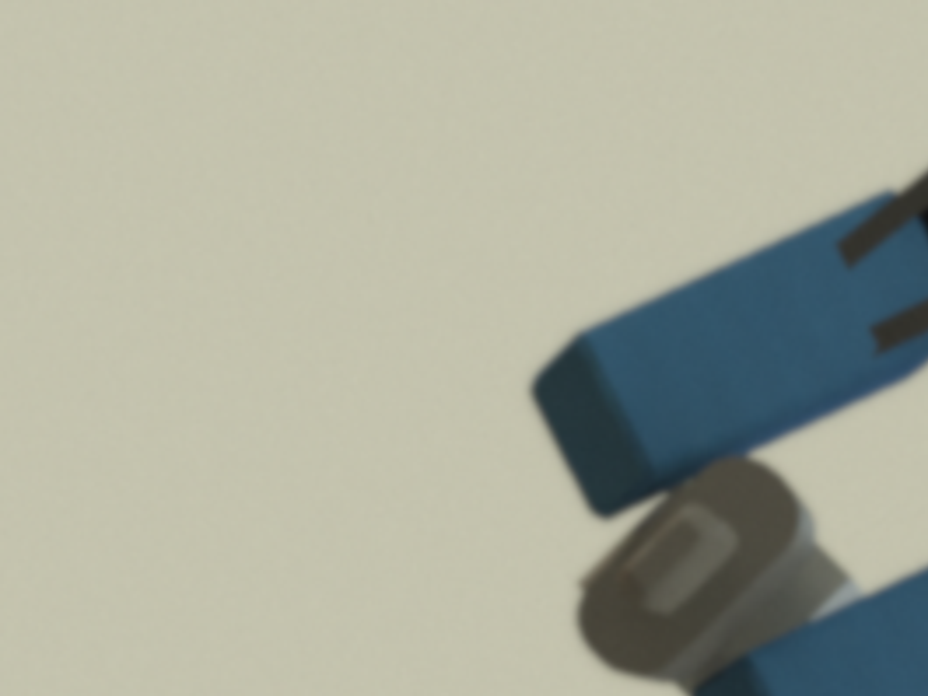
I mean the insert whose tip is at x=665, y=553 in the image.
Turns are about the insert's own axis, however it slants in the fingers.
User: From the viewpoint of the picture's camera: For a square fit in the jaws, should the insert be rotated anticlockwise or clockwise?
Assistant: Clockwise
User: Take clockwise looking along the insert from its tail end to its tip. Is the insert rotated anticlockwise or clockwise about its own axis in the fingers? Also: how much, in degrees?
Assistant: Clockwise, 18 degrees
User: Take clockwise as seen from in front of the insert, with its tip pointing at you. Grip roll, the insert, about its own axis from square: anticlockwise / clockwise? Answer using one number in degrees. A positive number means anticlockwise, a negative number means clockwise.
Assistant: 18
